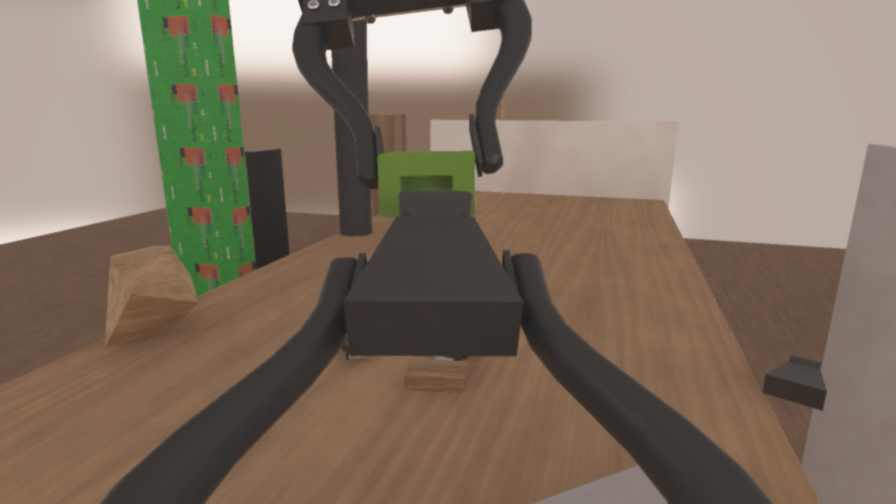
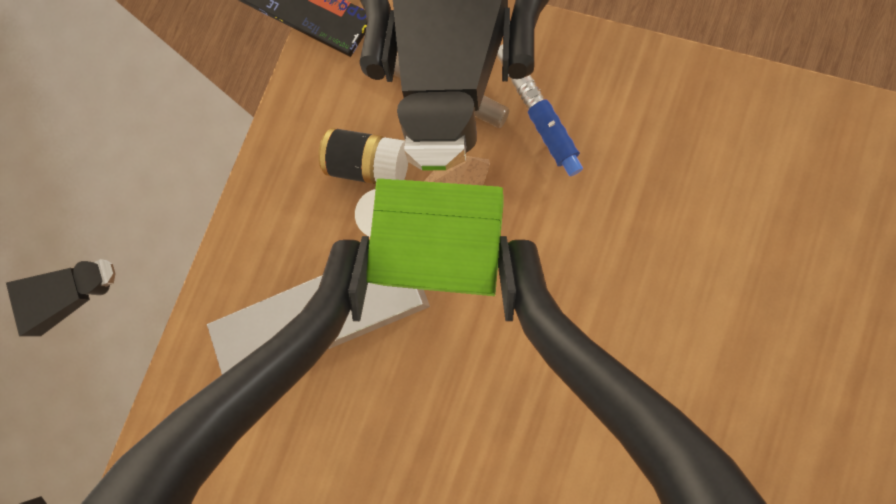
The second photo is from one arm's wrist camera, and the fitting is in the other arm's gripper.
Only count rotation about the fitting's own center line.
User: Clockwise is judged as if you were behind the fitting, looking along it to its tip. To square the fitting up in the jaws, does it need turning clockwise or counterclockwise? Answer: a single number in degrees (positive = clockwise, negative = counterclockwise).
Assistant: -2

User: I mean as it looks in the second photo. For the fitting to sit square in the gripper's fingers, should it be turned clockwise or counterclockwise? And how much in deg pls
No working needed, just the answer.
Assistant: Clockwise, 2 degrees

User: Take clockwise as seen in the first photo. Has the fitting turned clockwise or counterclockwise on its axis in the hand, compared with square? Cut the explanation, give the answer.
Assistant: Clockwise

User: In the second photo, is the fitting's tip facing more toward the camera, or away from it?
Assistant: Toward
